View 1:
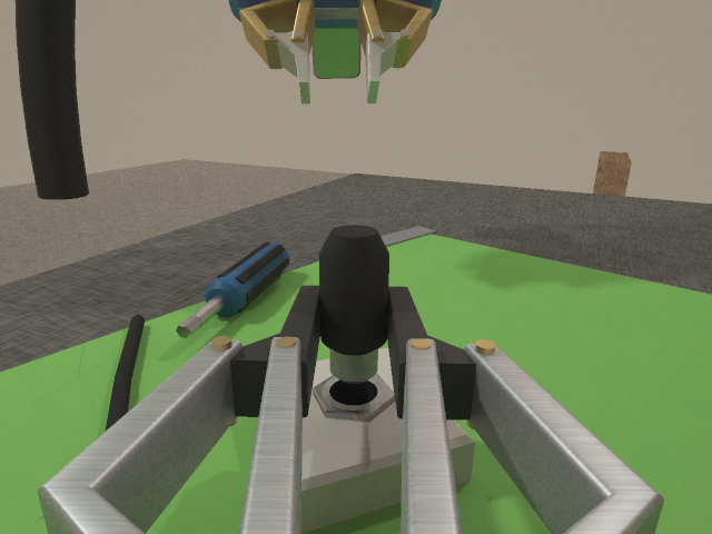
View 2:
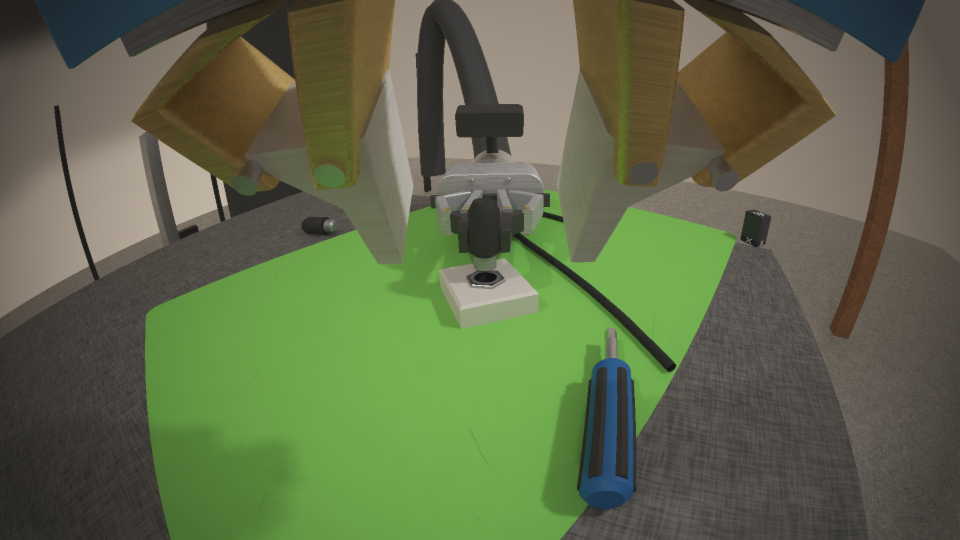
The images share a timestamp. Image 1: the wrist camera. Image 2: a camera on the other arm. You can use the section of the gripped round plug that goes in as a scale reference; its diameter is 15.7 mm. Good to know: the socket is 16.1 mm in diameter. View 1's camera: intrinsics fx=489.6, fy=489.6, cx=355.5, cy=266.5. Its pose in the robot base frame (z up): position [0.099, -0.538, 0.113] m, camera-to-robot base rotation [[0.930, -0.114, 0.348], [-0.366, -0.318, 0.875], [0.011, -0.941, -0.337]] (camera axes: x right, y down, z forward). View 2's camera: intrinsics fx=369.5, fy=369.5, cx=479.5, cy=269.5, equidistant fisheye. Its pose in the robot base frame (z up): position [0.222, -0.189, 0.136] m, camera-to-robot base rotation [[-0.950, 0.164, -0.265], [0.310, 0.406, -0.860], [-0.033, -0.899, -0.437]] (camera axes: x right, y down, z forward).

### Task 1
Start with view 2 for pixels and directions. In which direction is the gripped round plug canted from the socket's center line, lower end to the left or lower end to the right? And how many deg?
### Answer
0 deg
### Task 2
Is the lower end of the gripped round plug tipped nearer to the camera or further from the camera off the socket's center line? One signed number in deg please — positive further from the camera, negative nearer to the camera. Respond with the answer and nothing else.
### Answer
0
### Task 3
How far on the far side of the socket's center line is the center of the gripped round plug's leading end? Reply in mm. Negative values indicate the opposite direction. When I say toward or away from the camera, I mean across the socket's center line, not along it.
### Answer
0
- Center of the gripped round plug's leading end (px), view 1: [353, 374]
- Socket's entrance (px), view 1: [353, 391]
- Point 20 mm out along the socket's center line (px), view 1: [354, 337]
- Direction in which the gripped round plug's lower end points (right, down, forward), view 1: [0.00, 0.94, 0.34]
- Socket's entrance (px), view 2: [485, 277]
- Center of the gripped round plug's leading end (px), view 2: [485, 269]
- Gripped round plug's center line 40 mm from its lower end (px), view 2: [483, 213]
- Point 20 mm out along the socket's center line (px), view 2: [484, 250]
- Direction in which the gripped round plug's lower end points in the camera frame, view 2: [0.03, 0.90, 0.44]
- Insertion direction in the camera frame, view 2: [0.03, 0.90, 0.44]
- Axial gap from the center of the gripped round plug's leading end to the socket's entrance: 6 mm
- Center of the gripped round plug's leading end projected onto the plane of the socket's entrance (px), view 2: [485, 277]
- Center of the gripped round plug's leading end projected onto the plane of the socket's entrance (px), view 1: [353, 391]
